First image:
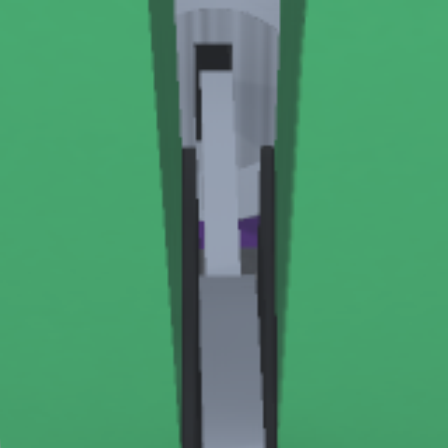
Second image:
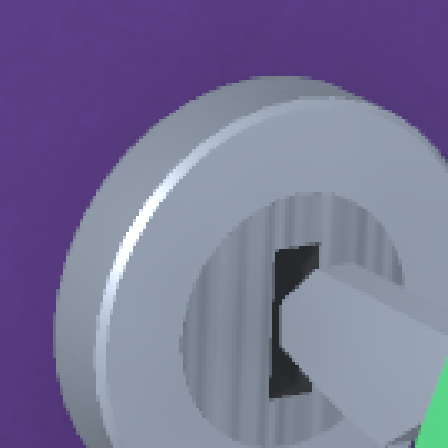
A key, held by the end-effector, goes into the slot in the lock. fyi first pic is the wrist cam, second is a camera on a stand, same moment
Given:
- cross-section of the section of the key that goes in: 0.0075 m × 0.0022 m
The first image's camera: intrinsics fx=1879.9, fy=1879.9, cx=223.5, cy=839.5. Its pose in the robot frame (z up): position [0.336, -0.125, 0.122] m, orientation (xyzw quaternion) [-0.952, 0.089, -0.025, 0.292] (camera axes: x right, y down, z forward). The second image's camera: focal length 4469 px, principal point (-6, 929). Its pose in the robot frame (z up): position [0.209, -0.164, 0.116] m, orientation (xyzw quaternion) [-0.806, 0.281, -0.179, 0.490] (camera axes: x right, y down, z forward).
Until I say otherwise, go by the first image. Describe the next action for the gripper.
It's lined up and straight, so slide it straight in.
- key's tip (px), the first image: (215, 93)
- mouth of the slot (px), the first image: (213, 93)
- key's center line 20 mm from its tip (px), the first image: (222, 271)
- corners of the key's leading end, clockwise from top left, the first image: (200, 79), (230, 79), (230, 106), (201, 107)
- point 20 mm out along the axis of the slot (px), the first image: (218, 274)
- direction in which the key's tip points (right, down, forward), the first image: [-0.02, -0.82, 0.57]
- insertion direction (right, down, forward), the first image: [-0.02, -0.83, 0.56]
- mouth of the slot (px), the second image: (293, 321)
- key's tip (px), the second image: (298, 320)
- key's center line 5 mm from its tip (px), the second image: (352, 348)
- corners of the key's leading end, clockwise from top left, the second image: (281, 302), (317, 295), (315, 337), (279, 344)
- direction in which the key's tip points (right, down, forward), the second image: [-0.49, -0.39, 0.78]
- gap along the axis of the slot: 0.0002 m
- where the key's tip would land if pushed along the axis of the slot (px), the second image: (296, 319)
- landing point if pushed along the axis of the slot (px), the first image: (215, 92)
